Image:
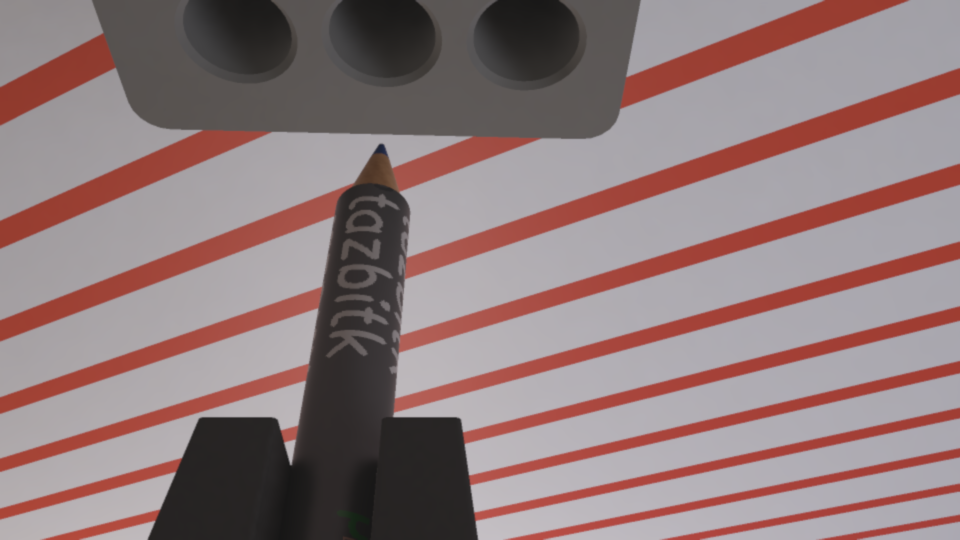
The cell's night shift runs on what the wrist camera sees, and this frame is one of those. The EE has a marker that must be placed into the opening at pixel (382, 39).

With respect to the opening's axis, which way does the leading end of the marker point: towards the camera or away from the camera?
away
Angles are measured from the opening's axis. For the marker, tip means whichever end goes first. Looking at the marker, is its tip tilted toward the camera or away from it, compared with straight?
away
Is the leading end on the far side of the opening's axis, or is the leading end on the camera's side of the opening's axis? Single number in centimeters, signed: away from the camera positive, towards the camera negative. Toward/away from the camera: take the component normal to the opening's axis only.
+1.04
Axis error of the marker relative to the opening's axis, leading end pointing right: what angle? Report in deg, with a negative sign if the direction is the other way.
+1
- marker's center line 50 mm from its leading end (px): [349, 398]
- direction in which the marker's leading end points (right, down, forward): [0.00, -0.71, 0.70]
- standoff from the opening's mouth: 1.40 cm
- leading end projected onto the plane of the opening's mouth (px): [387, 90]
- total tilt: 5°
